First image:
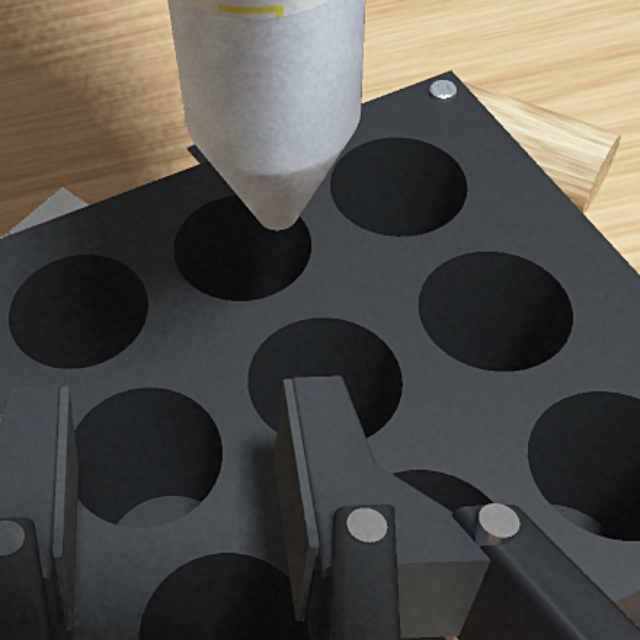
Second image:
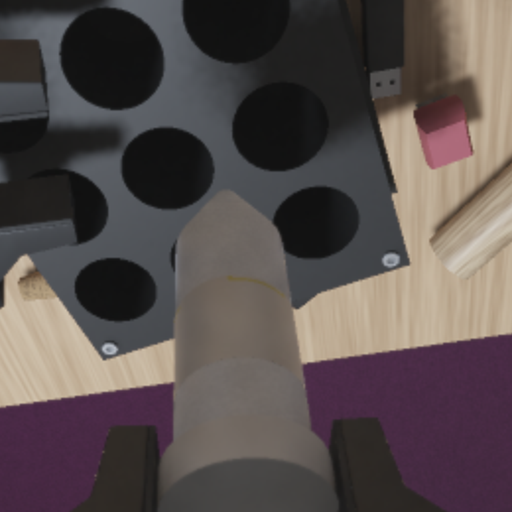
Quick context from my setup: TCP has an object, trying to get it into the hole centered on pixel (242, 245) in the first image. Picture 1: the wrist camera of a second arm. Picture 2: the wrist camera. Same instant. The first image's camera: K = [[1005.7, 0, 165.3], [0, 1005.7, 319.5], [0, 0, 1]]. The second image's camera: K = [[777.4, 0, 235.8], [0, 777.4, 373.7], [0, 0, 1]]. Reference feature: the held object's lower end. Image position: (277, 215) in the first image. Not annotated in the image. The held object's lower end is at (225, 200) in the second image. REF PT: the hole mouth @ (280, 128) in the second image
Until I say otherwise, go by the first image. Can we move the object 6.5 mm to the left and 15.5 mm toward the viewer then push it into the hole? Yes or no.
No. That move goes the wrong way. Shift the object 6.5 mm to the left and 15.5 mm away from the viewer. Then slide it straight in.
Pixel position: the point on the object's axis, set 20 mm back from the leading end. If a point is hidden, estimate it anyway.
(273, 124)
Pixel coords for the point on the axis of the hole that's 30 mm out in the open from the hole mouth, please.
(234, 132)
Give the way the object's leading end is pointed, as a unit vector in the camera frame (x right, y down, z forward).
[0.13, 0.59, 0.80]
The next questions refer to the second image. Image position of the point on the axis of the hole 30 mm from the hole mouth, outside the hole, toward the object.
(289, 188)
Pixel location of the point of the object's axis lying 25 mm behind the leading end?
(229, 257)
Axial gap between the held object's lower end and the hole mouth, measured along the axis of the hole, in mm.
25.9 mm
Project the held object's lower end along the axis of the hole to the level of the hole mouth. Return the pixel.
(223, 149)
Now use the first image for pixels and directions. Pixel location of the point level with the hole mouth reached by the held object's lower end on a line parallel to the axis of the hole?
(279, 309)
